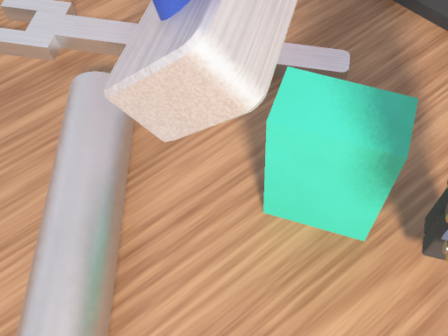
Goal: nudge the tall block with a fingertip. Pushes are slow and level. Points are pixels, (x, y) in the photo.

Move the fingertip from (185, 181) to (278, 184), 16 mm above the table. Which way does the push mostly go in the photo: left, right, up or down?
right

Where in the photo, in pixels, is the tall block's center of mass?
(330, 163)

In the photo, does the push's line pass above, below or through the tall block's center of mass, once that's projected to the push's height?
Through it

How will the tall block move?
It slides along with almost no turn.
